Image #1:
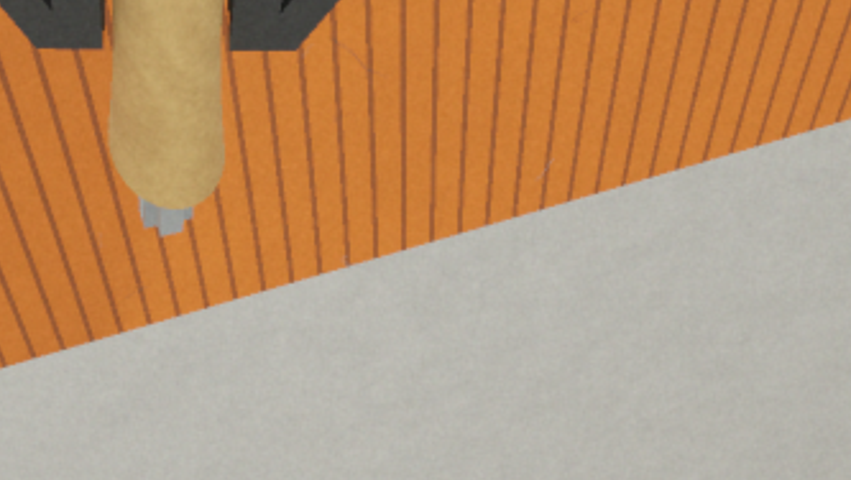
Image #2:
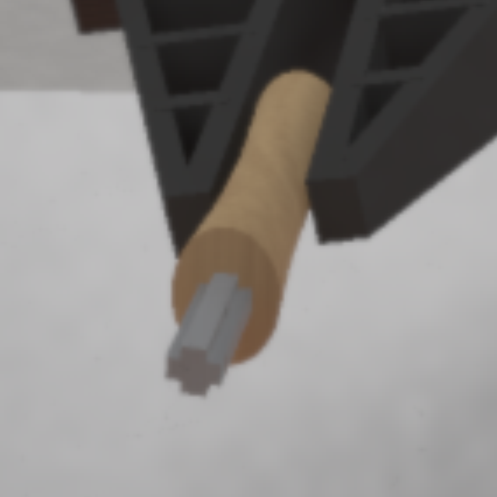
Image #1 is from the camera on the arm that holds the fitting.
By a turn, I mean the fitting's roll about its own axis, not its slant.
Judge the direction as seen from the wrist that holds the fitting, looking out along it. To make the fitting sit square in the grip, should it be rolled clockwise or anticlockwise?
clockwise
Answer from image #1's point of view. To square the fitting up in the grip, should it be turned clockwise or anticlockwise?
clockwise
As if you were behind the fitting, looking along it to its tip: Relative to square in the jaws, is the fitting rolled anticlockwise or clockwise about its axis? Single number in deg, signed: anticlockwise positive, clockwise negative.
14
